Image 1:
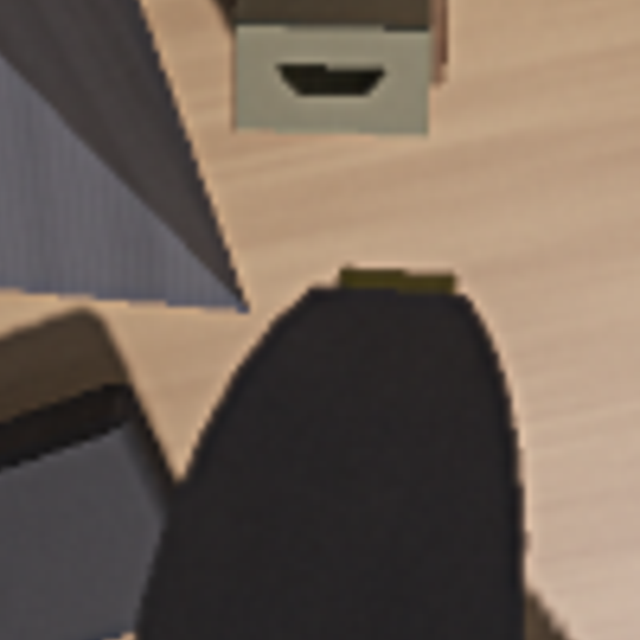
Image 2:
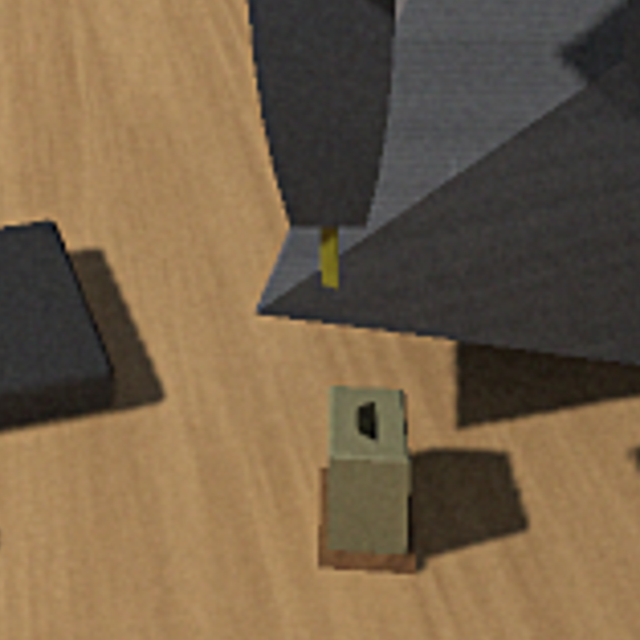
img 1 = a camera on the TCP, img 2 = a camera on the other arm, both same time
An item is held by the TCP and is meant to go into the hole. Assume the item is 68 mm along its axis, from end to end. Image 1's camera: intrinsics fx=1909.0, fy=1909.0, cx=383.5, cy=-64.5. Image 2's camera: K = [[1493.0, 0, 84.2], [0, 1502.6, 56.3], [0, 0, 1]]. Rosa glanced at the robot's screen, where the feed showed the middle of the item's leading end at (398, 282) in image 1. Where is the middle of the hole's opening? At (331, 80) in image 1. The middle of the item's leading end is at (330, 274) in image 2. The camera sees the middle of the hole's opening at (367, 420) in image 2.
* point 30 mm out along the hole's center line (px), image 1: (307, 270)
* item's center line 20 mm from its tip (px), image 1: (370, 469)
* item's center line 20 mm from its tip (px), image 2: (325, 103)
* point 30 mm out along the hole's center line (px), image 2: (373, 191)
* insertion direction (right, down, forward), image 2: [0.04, 0.94, 0.34]
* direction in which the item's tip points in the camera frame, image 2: [0.07, 0.96, 0.28]
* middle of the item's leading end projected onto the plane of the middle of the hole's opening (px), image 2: (327, 445)
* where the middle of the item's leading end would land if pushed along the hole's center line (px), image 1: (402, 140)
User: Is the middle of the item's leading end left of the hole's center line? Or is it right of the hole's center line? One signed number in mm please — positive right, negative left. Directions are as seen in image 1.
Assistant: 5.7
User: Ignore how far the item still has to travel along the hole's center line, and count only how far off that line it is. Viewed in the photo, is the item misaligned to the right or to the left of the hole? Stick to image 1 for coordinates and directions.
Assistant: Right
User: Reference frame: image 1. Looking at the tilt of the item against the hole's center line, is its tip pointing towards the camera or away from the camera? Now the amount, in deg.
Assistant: 3 degrees towards
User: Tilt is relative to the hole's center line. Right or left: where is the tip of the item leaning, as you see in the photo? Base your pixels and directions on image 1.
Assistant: right
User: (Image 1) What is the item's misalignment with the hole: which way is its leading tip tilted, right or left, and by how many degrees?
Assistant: Right, 3 degrees
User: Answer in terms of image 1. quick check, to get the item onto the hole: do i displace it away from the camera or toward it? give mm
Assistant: toward the camera, 4.5 mm
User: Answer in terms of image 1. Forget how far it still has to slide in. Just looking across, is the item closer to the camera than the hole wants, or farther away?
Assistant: farther away
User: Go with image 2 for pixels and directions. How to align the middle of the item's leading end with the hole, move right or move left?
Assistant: right
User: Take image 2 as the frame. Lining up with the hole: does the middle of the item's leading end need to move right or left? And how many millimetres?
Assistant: 4.6 mm right
